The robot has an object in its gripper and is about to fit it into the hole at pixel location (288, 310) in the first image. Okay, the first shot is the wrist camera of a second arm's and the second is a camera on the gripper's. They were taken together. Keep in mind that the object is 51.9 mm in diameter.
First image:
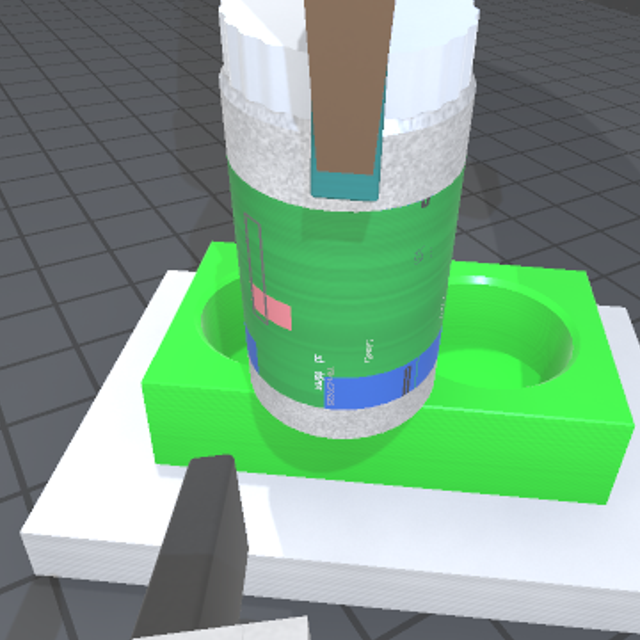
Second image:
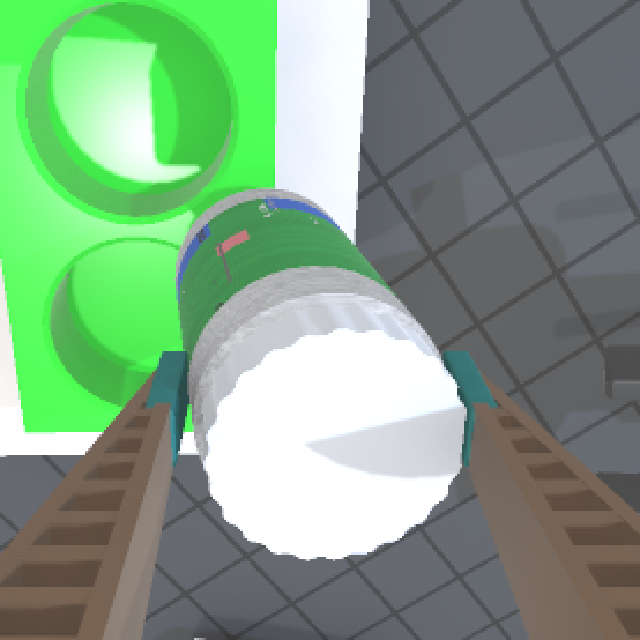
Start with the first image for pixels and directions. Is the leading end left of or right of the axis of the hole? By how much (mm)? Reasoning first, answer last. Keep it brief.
Leading end at [343, 370], hole at [288, 310]
Gap along the axis ≈ 7.6 mm
Pushed straight in, it lands at [342, 390]
Its miss has a component of 53.5 px right
Scale that way ≈ 3.22 px/mm
Offset = 53.5 / 3.22 = 16.6 mm
Answer: 16.6 mm right
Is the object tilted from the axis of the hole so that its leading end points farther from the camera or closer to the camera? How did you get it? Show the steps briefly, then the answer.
Leading end at [343, 370]
50 mm back along its center line: [345, 224]
If it were straight, that would be at [348, 213]
The difference has a component of 10.7 px closer to the camera
At about 1.99 px/mm, that's 10.7 / 1.99 = 5.4 mm
Its rear end leans asin(5.4 / 50) = 6° that way, so its leading end points farther from the camera
Answer: farther
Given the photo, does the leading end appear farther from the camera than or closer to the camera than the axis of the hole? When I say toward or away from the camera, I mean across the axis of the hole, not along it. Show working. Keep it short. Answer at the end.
The first image: leading end at [343, 370], hole at [288, 310]
The second image: leading end at [262, 274], hole at [141, 332]
Let g be the gap along the axis, d the offset away from the first image's camera, and s the offset to the right in the first image
s ≈ 16.6 mm
In the first image it looks -17.4 mm out along the axis: 0.81 g + 0.58 d - 0.02 s = -17.4
In the second image it looks 29.5 mm across the axis (right is positive): -0.91 d - 0.42 s = 29.5
Solving: g = 7.6 mm, d = -40.1 mm
Answer: closer
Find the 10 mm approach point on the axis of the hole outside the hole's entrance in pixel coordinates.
[288, 285]
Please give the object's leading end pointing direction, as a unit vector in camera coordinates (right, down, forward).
[-0.03, 0.74, 0.67]
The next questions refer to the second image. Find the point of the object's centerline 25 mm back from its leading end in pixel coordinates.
[275, 304]
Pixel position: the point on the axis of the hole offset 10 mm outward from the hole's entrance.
[138, 344]
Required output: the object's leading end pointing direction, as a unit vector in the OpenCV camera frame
[-0.15, -0.43, 0.89]
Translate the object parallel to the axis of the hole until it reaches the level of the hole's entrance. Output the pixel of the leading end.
[262, 266]
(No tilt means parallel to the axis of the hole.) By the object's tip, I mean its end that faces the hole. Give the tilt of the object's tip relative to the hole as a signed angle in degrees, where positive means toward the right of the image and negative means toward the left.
-6°
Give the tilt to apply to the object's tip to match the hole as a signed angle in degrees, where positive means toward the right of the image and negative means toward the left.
+6°
